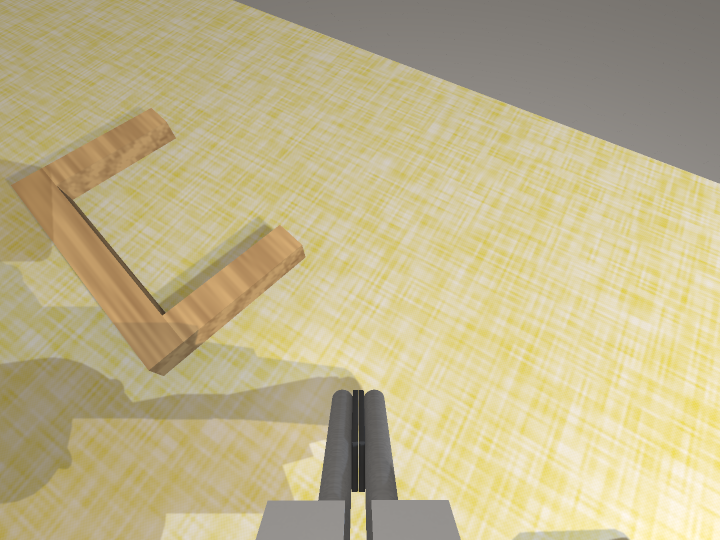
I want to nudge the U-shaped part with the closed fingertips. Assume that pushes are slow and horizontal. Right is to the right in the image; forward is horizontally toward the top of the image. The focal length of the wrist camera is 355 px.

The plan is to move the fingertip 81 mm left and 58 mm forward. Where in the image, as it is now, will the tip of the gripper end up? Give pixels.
(179, 271)

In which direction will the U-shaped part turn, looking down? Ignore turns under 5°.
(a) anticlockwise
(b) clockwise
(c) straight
c
